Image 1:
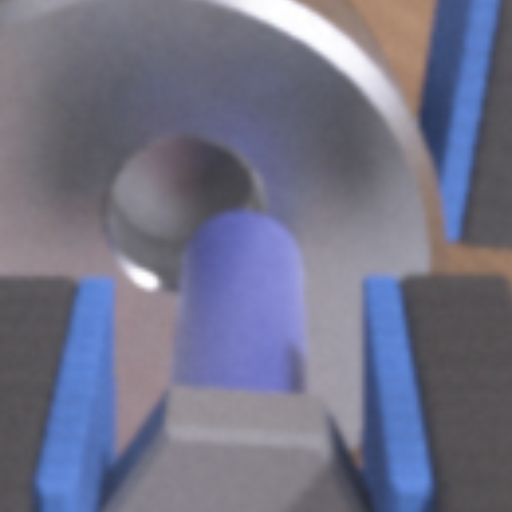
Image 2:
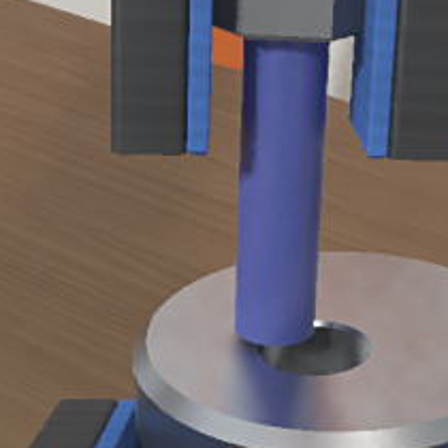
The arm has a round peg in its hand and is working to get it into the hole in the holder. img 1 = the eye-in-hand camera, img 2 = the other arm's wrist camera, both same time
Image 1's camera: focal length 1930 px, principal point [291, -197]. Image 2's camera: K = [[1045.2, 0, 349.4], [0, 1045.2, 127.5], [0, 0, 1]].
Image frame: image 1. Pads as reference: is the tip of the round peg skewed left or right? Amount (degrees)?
0.0°
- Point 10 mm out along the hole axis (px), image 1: [187, 272]
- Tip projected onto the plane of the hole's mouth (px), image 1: [241, 266]
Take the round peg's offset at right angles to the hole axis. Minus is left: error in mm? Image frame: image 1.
3.4 mm
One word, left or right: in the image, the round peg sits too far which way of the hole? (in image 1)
right
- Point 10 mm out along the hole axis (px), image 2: [314, 250]
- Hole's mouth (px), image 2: [315, 347]
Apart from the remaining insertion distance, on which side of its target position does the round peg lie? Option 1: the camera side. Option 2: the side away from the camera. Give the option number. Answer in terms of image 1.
2
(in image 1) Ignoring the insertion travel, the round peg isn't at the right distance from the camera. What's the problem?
It's too far from the camera.
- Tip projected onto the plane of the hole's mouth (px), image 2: [274, 330]
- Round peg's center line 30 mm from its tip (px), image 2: [287, 28]
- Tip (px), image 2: [274, 327]
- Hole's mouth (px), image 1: [184, 213]
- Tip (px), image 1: [241, 268]
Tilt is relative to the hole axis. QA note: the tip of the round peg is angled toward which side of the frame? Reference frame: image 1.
Right
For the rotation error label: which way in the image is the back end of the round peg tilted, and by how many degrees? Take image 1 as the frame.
Left, 3.3°
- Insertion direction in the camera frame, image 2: [-0.01, 0.96, 0.28]
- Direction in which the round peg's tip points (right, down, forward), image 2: [-0.06, 0.97, 0.25]
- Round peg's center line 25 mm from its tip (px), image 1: [237, 458]
